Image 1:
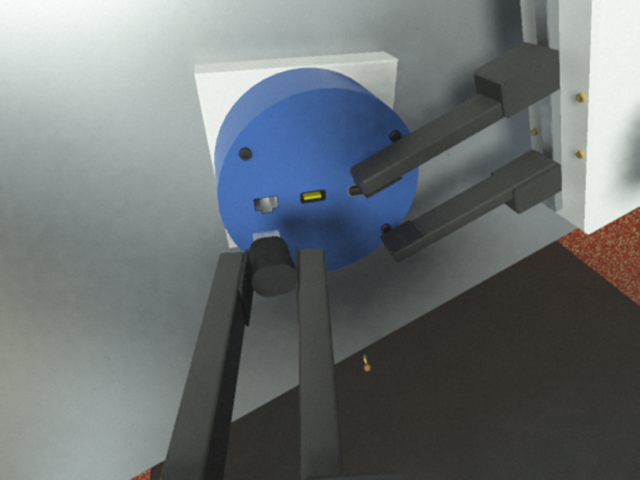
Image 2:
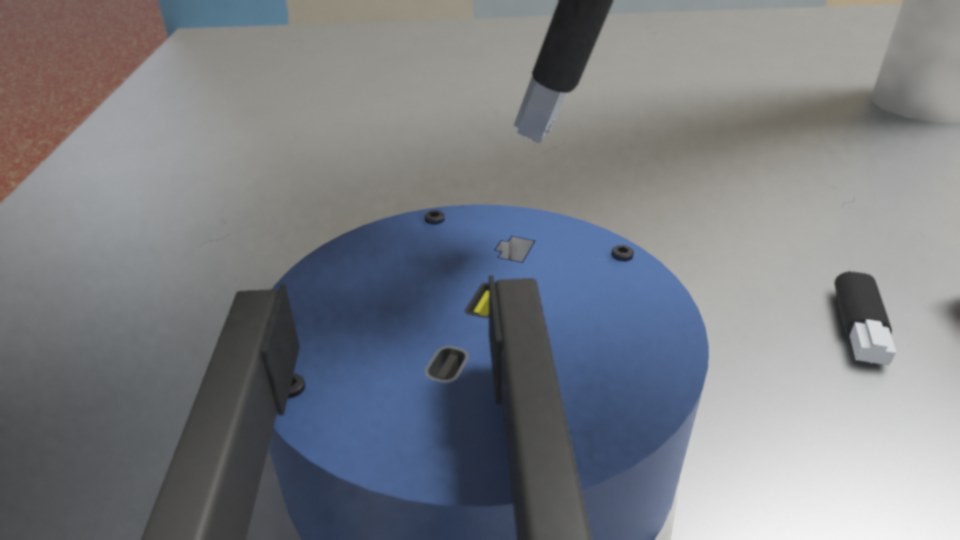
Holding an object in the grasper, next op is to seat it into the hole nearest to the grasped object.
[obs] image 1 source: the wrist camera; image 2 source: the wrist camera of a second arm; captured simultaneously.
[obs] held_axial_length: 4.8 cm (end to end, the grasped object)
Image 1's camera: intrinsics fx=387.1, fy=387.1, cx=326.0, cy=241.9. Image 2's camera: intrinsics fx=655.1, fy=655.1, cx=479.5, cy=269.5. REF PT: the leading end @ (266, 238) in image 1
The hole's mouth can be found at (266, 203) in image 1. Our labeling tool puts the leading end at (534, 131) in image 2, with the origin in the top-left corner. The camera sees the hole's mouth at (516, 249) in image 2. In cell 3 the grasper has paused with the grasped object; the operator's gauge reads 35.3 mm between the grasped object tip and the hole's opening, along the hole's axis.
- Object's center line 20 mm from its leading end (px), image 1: (269, 253)

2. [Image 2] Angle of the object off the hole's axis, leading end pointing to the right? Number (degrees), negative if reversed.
-18

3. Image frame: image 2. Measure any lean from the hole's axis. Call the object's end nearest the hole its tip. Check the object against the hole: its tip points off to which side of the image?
Left
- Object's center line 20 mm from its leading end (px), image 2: (561, 61)

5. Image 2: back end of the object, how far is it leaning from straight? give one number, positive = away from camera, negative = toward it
-2°

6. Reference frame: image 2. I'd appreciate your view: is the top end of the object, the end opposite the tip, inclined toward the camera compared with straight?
Yes
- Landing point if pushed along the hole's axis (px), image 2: (529, 242)

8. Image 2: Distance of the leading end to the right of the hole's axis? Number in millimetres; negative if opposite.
3.7

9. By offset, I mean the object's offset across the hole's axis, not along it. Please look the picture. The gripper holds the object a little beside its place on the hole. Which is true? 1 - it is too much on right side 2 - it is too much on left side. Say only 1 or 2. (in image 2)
1
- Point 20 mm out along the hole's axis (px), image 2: (518, 188)
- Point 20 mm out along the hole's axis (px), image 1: (272, 223)

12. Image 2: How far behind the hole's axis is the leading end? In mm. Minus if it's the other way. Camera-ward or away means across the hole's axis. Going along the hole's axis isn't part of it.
3.9

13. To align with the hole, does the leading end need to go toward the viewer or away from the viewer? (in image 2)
Toward
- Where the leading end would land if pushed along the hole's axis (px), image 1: (256, 200)

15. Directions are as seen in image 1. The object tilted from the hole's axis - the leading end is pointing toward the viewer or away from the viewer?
Away

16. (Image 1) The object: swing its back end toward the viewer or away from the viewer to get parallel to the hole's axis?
Away
